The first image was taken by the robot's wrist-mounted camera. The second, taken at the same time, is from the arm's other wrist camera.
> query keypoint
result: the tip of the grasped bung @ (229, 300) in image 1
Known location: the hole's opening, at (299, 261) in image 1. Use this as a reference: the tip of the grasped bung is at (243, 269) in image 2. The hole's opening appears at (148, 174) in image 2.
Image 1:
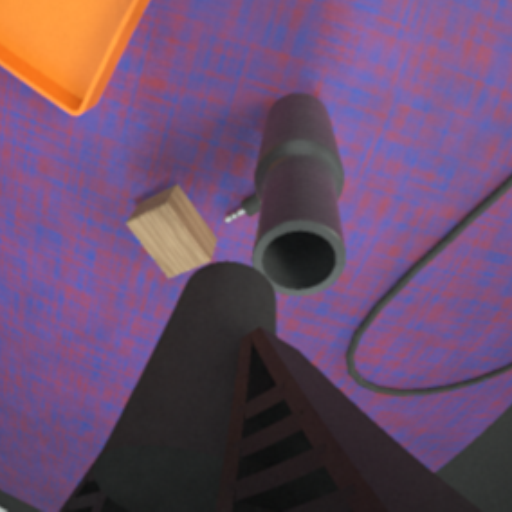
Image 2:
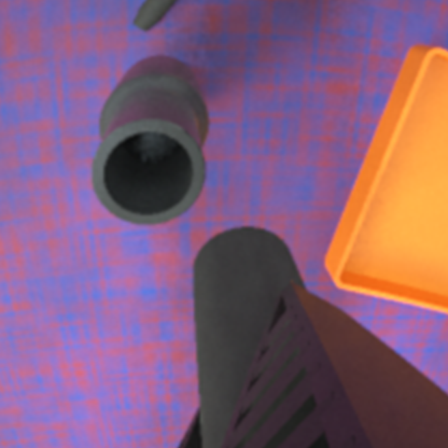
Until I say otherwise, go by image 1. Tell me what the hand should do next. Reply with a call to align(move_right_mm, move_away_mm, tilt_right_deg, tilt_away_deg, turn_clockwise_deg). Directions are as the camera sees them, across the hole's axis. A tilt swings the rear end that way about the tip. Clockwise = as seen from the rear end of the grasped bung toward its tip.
align(14.0, 11.9, -2, 7, 0)
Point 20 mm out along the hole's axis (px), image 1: (297, 312)
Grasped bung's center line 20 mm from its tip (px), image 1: (213, 371)
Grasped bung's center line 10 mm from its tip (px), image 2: (251, 306)
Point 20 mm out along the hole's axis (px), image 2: (144, 207)
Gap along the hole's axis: 32 mm
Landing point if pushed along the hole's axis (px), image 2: (224, 203)
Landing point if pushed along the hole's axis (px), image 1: (248, 218)
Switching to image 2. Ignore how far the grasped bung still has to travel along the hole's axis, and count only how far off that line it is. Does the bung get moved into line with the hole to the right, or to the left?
left
